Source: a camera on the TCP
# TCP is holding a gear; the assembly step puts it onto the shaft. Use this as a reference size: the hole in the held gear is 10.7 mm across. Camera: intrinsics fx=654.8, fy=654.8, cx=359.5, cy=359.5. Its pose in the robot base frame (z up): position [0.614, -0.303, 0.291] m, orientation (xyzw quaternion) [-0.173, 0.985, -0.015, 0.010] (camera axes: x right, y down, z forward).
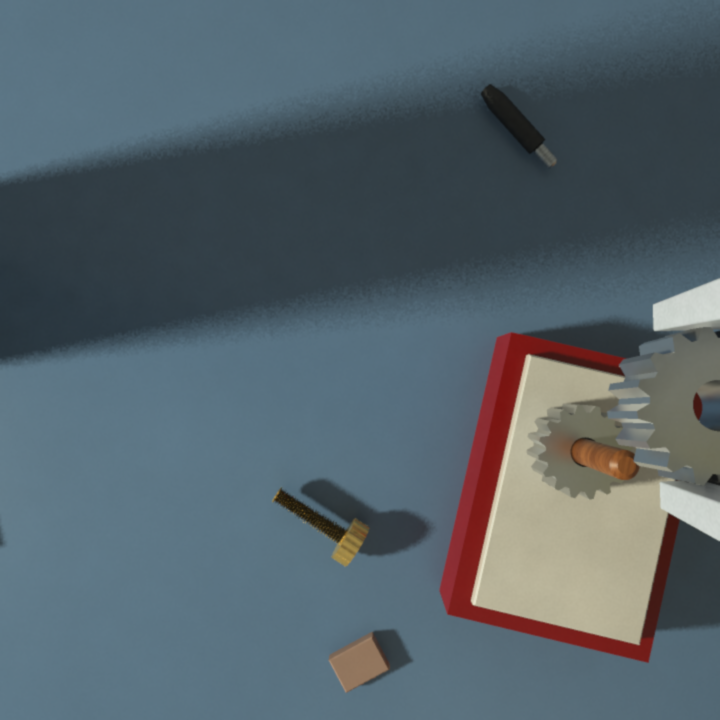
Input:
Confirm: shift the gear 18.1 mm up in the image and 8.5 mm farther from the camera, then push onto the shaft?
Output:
No. That move goes the wrong way. Swing the gear's back end 3° down in the image, pivoting on its leading end. Move the gear 18.1 mm down in the image and 8.5 mm farther from the camera. Then push it straight on.
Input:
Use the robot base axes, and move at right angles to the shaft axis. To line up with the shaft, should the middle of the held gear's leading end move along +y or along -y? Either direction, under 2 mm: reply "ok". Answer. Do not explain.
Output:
+y
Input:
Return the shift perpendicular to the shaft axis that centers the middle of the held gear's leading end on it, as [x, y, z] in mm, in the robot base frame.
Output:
[-10.9, 16.7, 0.0]
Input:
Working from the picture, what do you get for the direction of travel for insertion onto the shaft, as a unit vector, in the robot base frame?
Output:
[0.00, 0.00, -1.00]
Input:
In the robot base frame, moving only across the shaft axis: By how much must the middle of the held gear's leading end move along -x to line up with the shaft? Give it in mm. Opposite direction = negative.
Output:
10.9
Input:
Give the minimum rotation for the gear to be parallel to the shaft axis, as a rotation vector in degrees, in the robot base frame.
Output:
[-3, -2, 0]
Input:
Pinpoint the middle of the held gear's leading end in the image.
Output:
(679, 406)
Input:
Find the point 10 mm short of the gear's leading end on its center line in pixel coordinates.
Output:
(700, 406)
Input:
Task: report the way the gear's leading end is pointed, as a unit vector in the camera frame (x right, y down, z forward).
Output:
[0.02, 0.08, 1.00]
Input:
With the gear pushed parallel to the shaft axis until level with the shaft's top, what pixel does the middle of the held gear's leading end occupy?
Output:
(610, 401)
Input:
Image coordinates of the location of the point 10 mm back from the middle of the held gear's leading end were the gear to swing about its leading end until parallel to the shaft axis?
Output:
(701, 408)
